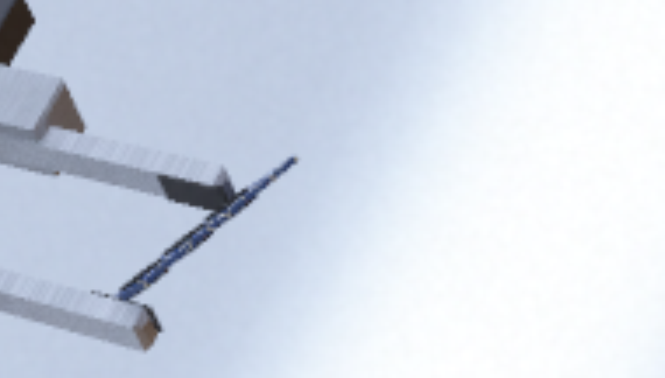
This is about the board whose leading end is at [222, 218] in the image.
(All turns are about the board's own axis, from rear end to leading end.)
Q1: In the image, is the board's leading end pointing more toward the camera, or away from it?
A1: Toward
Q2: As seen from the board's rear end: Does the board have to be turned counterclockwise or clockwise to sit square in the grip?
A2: Clockwise
